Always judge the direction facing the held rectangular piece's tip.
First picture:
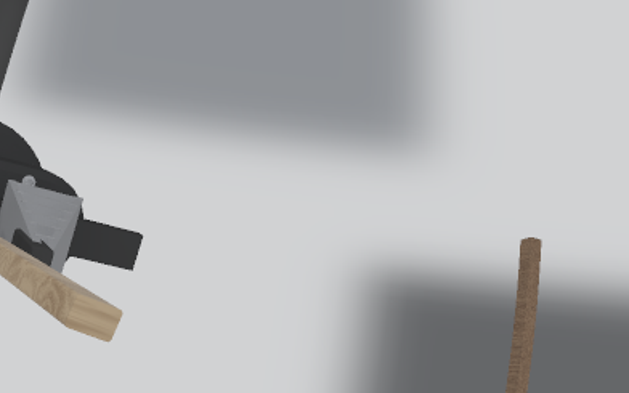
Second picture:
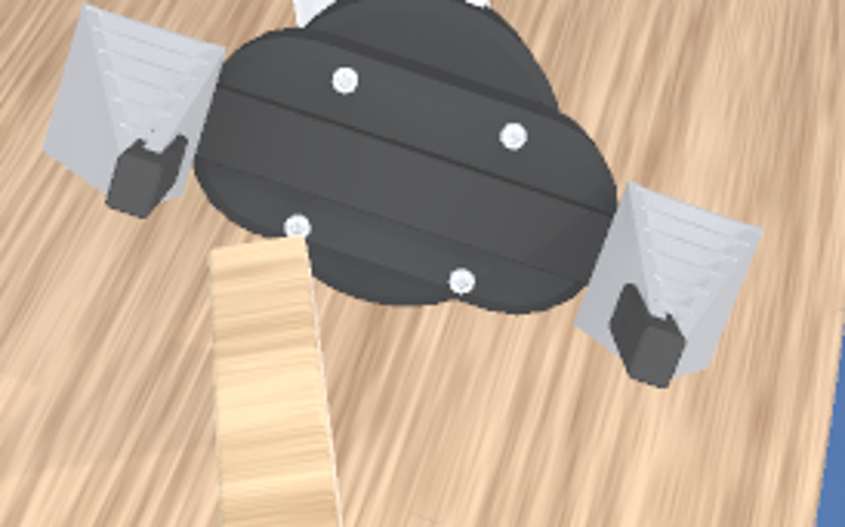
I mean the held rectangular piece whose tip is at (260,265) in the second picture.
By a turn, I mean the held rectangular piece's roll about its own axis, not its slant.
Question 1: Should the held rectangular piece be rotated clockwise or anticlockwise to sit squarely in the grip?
anticlockwise
